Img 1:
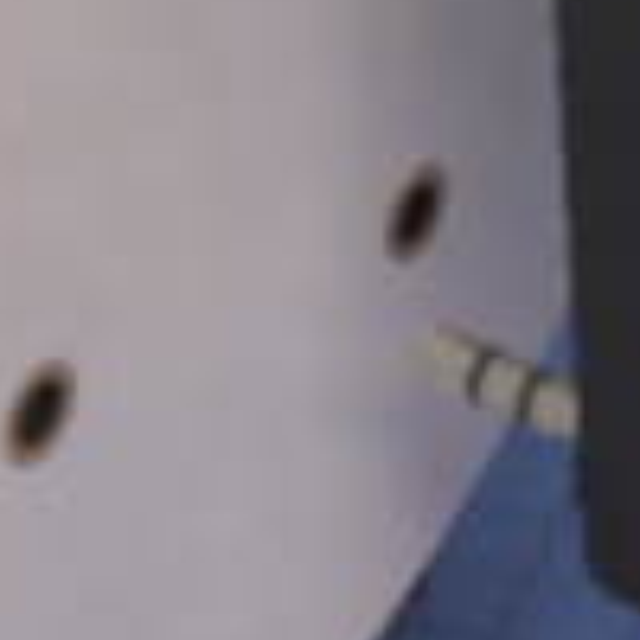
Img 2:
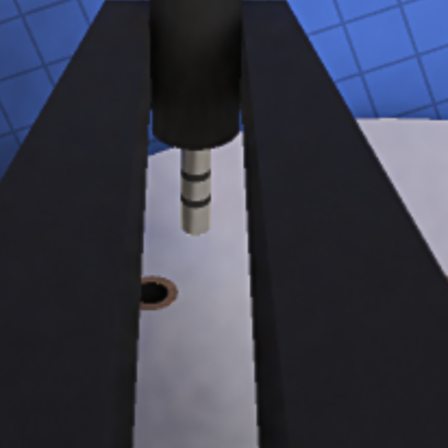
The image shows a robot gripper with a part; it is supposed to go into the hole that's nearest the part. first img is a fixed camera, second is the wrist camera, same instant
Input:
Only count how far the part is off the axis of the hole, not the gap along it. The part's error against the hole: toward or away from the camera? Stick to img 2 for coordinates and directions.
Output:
Away
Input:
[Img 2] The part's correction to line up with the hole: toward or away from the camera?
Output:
Toward
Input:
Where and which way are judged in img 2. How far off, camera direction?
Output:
5 mm too far from the camera.
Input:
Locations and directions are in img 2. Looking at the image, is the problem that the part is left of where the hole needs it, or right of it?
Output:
It's right of it.
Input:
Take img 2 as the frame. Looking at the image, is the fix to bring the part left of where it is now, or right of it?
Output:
The fix is to bring it left.
